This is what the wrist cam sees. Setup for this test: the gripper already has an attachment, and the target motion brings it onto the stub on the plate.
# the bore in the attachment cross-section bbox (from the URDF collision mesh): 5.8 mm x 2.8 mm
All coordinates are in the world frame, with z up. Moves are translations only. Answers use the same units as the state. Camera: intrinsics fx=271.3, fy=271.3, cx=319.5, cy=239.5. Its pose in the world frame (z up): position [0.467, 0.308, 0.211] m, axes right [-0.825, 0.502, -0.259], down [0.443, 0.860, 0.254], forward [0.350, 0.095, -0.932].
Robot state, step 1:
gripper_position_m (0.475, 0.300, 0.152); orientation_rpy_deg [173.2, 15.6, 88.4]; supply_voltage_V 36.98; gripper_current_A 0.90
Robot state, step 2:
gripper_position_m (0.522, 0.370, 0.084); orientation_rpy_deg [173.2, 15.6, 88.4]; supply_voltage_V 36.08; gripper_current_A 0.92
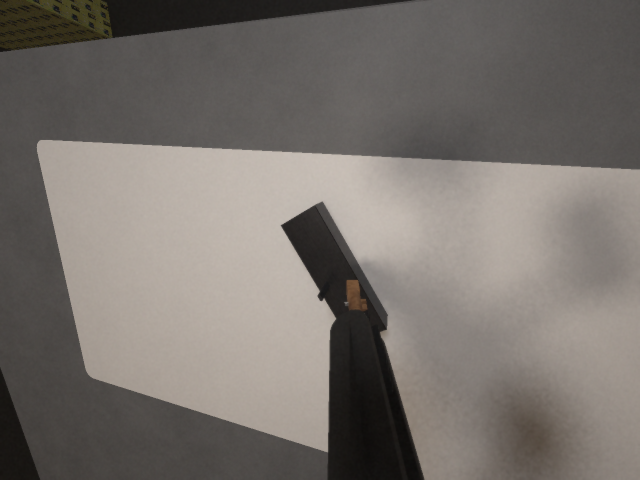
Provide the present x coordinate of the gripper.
0.522
